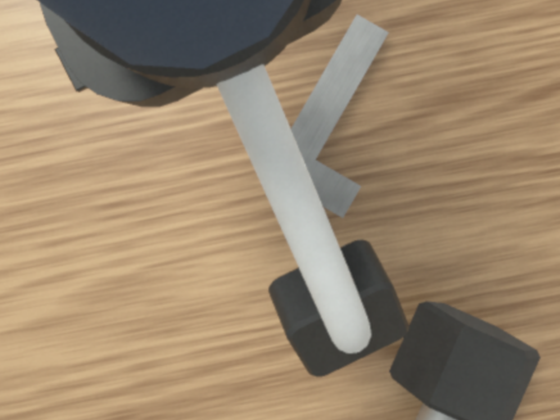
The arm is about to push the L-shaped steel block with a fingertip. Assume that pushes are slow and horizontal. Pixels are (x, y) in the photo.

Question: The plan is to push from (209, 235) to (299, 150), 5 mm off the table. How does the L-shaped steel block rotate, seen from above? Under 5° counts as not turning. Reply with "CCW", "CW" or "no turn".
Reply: no turn
